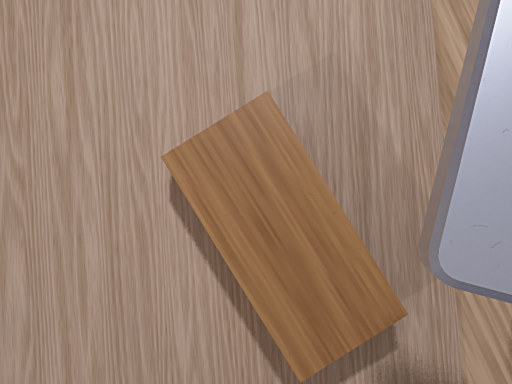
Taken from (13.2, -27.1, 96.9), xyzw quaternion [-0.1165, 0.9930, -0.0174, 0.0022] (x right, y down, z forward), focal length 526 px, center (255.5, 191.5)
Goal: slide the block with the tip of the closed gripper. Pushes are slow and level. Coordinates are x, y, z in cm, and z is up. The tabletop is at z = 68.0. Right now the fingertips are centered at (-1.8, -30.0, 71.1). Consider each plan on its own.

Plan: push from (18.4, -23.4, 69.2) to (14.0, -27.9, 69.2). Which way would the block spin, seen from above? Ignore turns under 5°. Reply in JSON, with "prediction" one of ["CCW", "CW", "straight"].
{"prediction": "CW"}

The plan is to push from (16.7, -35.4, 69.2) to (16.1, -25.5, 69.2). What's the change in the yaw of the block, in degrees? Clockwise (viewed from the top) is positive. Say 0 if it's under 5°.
-39

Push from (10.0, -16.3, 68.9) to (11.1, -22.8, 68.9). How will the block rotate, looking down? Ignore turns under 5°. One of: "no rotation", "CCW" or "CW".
CCW
